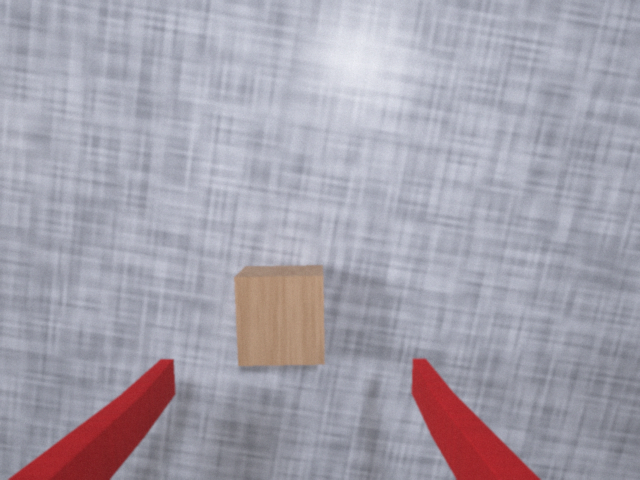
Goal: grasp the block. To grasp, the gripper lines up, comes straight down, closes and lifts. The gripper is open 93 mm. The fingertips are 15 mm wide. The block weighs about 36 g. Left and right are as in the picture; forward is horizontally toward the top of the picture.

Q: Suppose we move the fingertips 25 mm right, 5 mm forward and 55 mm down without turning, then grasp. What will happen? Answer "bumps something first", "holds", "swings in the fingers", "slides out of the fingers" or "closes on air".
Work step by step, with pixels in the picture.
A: Open fingertips: [260, 317] and [432, 317]
Their height above the table: 19 mm
Way in: a finger hits the block at [257, 337].
Answer: bumps something first
